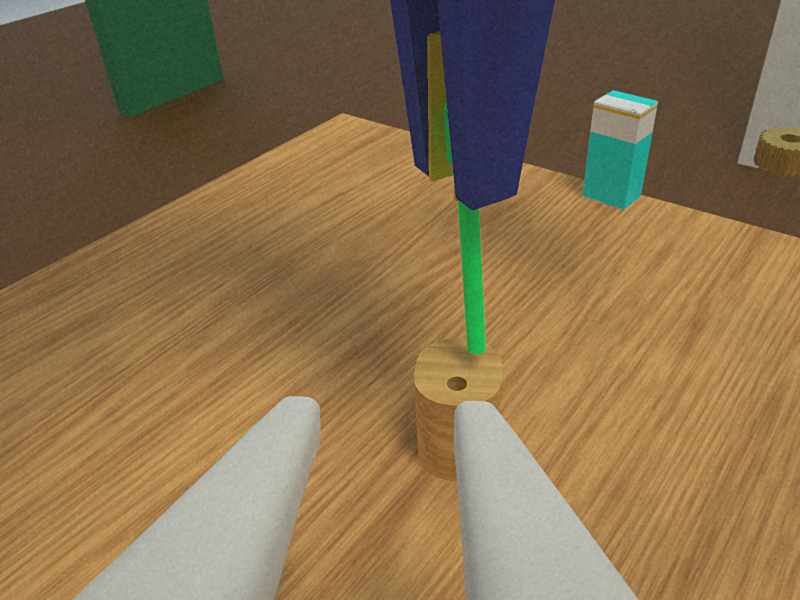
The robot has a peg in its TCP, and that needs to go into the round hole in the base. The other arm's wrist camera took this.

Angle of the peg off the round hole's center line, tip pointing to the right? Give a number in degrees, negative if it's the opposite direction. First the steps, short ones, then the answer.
Tip at (476, 350)
30 mm back along its center line: (471, 254)
If it were straight, that would be at (478, 262)
The difference has a component of 7.5 px to the left
At about 3.87 px/mm, that's 7.5 / 3.87 = 1.9 mm
Its top leans asin(1.9 / 30) = 4° that way, so its tip points to the right
Answer: 4
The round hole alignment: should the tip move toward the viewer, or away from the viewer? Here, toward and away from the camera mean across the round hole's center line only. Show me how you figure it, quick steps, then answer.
Tip at (476, 350), round hole at (457, 383)
Gap along the axis ≈ 6.1 mm
Pushed straight in, it lands at (476, 365)
Its miss has a component of 18.2 px away from the viewer
Scale that way ≈ 2.44 px/mm
Offset = 18.2 / 2.44 = 7.5 mm
Answer: toward
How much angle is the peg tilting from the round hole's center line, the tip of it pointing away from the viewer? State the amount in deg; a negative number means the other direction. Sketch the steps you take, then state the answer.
If it were straight, the peg would be seen about 48° from end-on
It's seen about 57° from end-on
Its top leans 57 - 48 = 9° away from the viewer, so its tip points toward the viewer
Answer: -9
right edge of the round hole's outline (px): (467, 383)
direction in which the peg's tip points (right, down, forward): [0.10, 0.87, 0.48]
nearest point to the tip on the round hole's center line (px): (457, 367)
